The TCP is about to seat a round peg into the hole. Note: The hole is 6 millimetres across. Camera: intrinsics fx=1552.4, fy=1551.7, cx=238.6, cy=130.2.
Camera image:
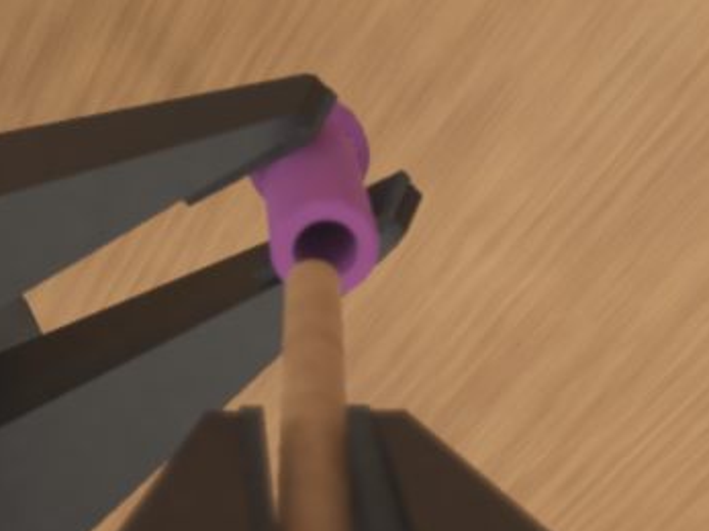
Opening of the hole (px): (325, 250)
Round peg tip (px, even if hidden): (313, 282)
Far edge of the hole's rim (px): (330, 279)
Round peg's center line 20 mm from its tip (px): (313, 391)
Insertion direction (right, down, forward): [-0.03, -0.35, 0.94]
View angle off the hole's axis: 26 deg
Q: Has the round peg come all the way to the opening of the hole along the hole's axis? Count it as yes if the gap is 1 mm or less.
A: No
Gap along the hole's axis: 7.9 mm
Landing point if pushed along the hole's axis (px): (306, 243)
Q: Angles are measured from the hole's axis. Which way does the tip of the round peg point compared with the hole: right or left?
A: Right
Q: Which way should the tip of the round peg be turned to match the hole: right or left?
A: Left
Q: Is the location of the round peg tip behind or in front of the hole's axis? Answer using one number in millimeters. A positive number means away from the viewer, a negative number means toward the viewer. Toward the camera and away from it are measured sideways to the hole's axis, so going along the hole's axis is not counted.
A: -0.9
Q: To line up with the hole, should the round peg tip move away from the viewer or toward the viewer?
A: Away
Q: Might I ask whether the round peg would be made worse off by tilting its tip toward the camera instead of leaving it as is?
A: No
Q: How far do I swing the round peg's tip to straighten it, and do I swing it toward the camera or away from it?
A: 3°, toward the camera
